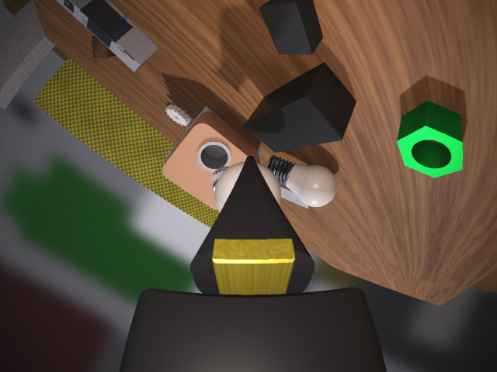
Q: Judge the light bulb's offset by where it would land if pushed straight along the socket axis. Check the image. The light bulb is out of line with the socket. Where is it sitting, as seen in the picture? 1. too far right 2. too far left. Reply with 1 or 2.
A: 1
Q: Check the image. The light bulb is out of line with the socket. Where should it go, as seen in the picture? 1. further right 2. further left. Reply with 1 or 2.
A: 2
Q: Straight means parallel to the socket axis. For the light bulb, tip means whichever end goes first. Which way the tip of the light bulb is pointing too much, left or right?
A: It points too much to the left.
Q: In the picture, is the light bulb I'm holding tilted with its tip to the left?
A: Yes
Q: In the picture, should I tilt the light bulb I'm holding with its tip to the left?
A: No
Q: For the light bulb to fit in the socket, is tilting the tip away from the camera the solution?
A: No
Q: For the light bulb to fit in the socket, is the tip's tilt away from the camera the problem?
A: Yes
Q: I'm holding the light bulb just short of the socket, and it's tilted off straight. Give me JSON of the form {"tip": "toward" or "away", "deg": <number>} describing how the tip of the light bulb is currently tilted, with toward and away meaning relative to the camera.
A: {"tip": "away", "deg": 25.6}
